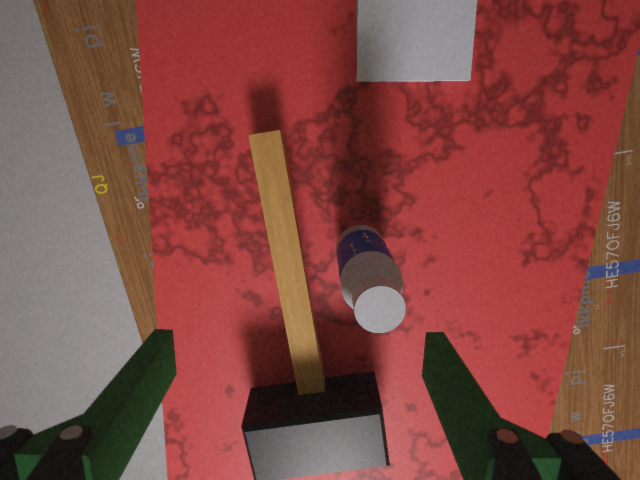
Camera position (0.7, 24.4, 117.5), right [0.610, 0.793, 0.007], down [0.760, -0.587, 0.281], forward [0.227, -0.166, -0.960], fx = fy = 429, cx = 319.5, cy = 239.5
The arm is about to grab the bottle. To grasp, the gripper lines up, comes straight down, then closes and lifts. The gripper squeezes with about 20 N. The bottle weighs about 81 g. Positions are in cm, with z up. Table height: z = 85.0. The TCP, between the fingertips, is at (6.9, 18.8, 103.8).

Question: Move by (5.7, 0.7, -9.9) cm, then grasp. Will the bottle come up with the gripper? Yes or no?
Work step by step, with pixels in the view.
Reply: Open fingertips: (298, 325) and (445, 327)
Their height above the table: 8.9 cm
Way in: clear.
The fingers overlap it by 2.3 cm from their tips.
They meet a corner or a slope.
That's too steep for friction to hold.
Answer: No
